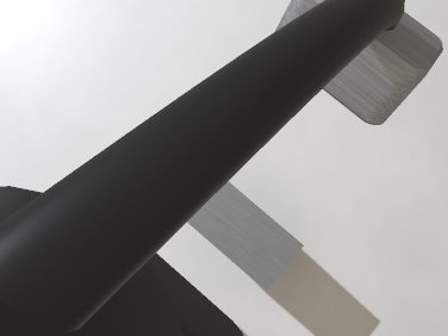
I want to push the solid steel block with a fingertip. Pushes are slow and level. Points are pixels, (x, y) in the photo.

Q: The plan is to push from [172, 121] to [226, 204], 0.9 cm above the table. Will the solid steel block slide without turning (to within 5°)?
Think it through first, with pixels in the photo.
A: In the photo, it goes mostly down.
The center of mass is at [242, 230].
The push's line passes through the center of mass.
Pushing down, through the center of mass, slides it with almost no turn.
Answer: Yes.
